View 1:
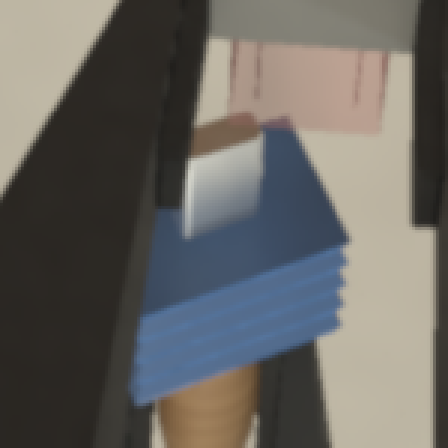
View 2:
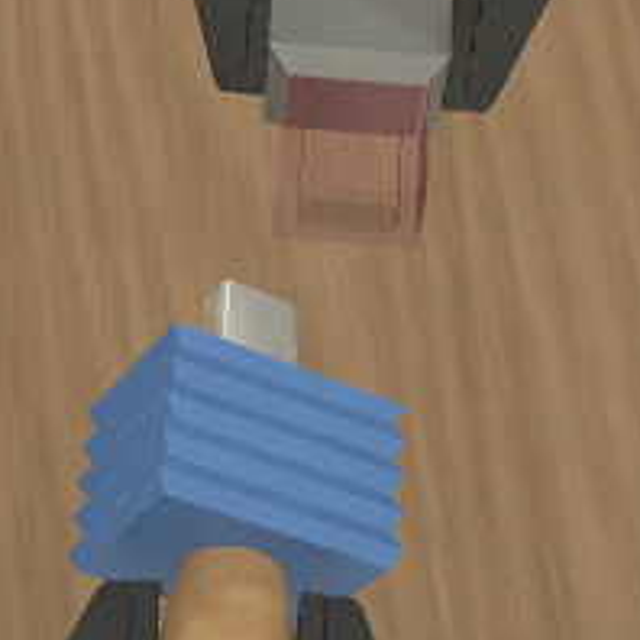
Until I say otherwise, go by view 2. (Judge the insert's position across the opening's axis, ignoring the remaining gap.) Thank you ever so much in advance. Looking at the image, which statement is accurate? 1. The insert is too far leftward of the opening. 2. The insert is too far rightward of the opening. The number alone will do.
1
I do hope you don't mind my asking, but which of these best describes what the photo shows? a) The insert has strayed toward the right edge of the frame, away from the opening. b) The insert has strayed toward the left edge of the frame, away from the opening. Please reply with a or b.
b
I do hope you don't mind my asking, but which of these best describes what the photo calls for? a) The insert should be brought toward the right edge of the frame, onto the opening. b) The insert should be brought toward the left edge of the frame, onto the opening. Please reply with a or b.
a
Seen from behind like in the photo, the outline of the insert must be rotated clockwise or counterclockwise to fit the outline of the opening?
counterclockwise
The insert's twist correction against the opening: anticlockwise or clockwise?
The twist correction is anticlockwise.
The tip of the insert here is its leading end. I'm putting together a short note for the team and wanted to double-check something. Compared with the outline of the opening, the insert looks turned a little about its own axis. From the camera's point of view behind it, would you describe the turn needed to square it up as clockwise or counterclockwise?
Counterclockwise
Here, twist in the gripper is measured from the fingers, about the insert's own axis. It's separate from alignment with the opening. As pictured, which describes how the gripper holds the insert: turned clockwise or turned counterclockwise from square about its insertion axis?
It's held turned clockwise from square.
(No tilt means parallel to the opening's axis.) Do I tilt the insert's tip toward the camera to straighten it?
Yes.
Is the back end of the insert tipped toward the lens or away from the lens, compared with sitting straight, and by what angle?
Toward the lens, 5°
